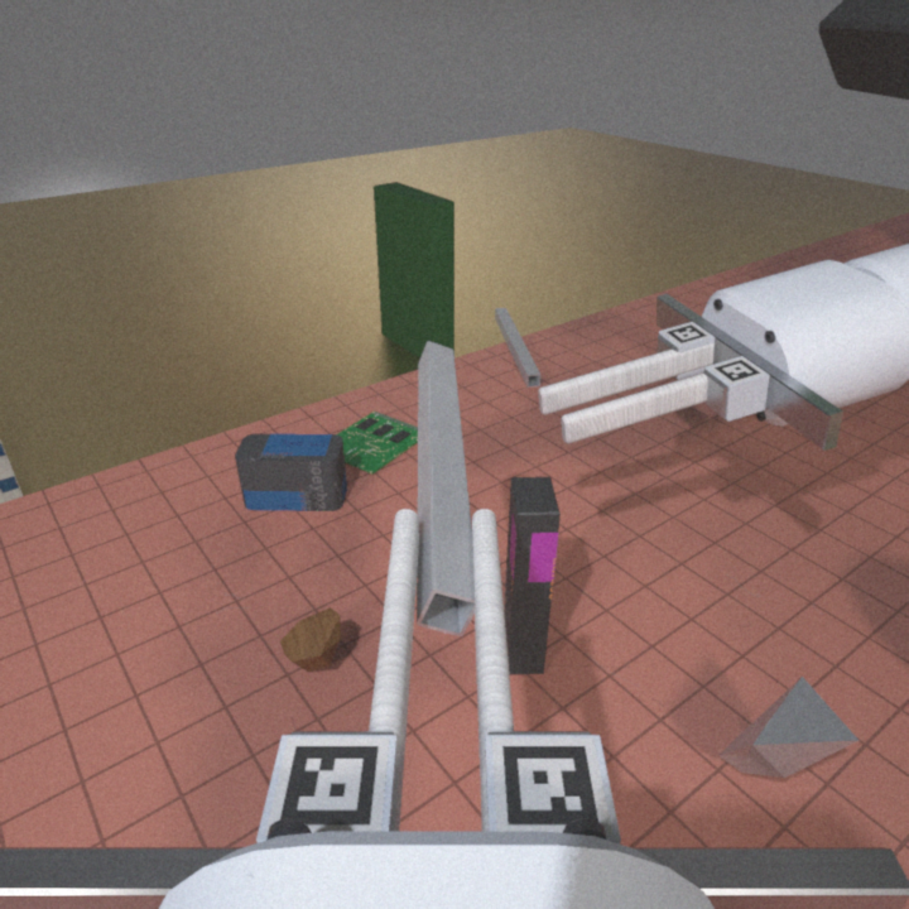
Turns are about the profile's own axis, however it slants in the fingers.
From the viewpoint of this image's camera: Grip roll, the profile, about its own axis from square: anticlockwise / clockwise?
Clockwise
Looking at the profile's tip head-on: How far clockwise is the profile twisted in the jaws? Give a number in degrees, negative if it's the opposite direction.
-21
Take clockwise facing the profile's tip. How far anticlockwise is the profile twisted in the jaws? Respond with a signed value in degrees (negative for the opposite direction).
+21
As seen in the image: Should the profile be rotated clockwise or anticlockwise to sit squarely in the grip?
Anticlockwise
